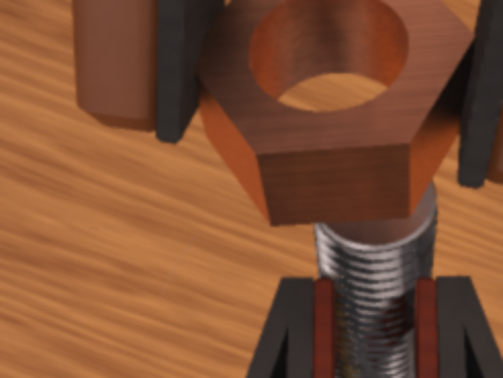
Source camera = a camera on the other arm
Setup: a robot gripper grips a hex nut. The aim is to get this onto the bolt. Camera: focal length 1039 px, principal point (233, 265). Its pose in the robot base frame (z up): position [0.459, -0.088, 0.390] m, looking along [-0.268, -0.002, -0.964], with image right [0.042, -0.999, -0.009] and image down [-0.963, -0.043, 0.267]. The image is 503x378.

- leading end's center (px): (335, 129)
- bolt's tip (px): (373, 195)
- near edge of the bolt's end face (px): (376, 248)
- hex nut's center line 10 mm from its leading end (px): (328, 49)
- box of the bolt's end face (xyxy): [312, 144, 437, 248]
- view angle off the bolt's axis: 33.2°
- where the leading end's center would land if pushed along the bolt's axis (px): (339, 191)
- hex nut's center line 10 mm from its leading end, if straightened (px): (330, 50)
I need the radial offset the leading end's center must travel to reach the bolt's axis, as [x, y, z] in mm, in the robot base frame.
[-0.1, -3.1, 0.7]
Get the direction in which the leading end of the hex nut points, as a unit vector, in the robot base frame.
[-0.71, -0.17, -0.69]
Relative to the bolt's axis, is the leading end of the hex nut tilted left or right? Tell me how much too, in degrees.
right, 1.1°
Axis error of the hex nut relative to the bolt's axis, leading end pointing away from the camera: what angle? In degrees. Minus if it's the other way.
-0.8
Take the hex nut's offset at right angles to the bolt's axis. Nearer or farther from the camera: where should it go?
nearer
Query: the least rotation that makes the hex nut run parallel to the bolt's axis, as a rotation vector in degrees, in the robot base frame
[1, -1, -1]
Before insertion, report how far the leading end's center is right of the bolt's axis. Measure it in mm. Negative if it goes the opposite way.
-3
